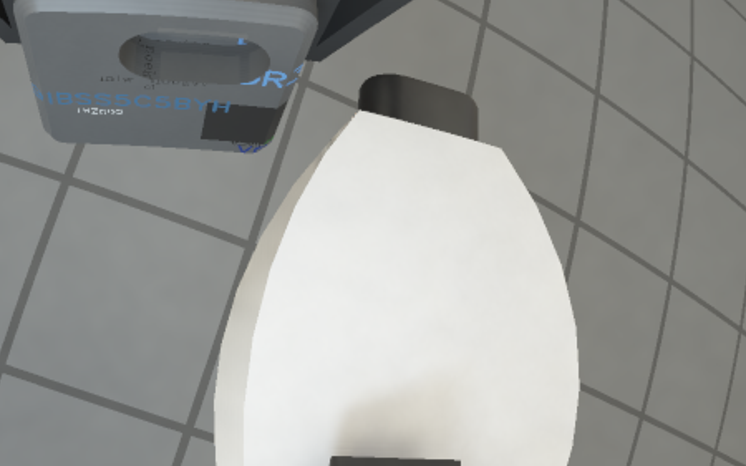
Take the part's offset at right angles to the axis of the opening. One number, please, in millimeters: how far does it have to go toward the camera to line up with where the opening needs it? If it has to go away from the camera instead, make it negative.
+7.3 mm
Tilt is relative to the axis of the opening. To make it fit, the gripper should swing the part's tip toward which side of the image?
Left
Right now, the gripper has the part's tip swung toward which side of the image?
Right
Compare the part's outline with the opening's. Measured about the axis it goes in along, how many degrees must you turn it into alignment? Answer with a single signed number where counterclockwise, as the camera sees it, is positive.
+4 degrees
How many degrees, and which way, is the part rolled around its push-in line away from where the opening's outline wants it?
4° clockwise.
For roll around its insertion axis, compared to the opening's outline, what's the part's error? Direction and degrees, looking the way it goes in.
Clockwise 4°
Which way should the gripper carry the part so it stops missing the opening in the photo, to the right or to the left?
It should carry it to the left.
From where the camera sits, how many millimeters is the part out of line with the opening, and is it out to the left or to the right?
26.2 mm, to the right
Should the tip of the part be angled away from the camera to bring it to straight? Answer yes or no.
yes
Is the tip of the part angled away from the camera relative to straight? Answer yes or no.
no
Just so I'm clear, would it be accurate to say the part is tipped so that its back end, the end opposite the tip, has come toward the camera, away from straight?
No
